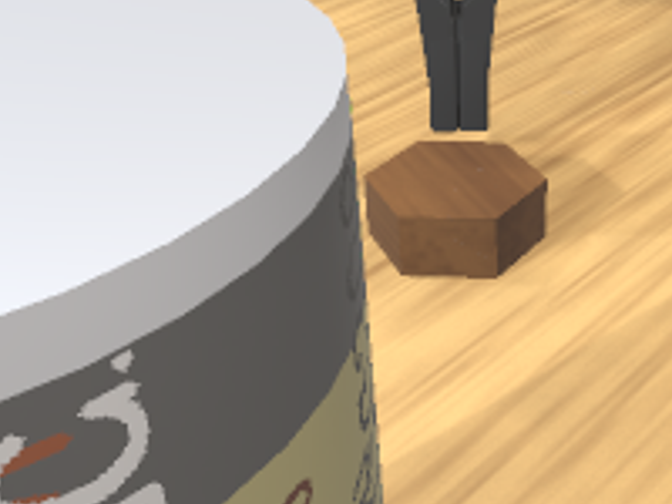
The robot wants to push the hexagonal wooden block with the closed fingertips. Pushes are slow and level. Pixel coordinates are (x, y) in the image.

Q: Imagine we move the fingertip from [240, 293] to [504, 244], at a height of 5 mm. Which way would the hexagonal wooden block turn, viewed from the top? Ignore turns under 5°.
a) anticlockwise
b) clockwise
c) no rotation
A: a
